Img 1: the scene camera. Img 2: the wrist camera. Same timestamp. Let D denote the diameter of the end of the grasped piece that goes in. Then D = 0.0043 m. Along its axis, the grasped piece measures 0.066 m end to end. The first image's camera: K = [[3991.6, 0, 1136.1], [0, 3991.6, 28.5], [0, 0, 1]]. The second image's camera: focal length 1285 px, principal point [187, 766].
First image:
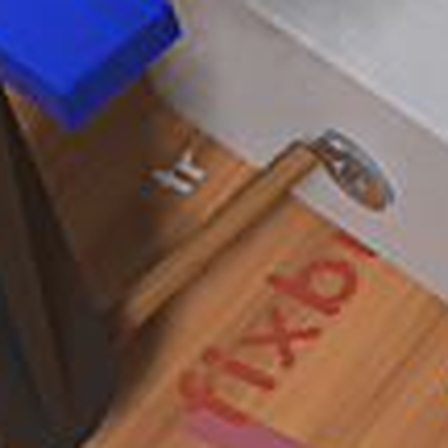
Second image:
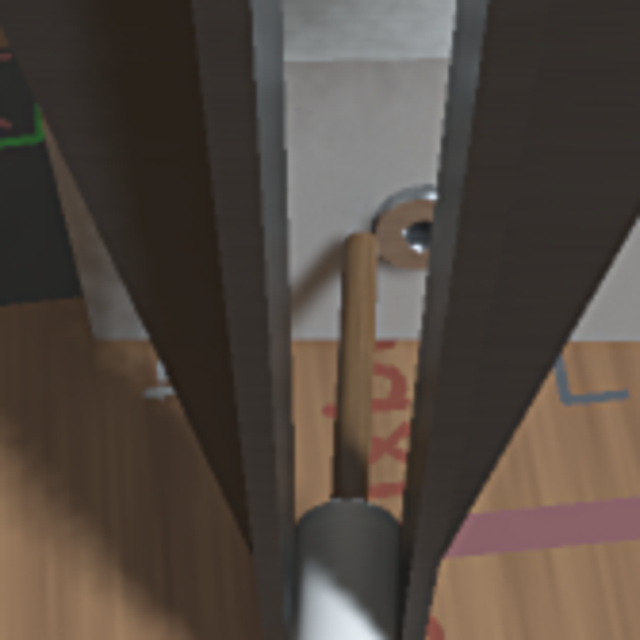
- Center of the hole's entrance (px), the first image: [348, 176]
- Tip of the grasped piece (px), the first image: [307, 151]
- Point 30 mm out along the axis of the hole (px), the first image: [174, 333]
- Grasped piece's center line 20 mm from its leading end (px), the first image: [192, 254]
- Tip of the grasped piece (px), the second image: [361, 241]
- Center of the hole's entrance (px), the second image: [423, 235]
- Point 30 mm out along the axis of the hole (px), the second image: [419, 445]
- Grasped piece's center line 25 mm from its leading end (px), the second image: [353, 413]
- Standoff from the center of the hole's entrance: 0.2 mm
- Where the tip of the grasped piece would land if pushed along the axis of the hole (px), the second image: [361, 240]
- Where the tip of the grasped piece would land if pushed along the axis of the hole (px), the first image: [308, 150]
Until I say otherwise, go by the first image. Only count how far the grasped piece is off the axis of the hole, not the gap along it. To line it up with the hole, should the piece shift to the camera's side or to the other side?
the camera's side
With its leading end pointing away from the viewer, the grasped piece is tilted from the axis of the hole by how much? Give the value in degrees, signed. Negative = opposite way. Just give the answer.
0
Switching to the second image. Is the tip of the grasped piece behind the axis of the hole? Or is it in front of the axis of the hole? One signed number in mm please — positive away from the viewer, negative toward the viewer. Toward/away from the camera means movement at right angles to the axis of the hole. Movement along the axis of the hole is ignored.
0.4
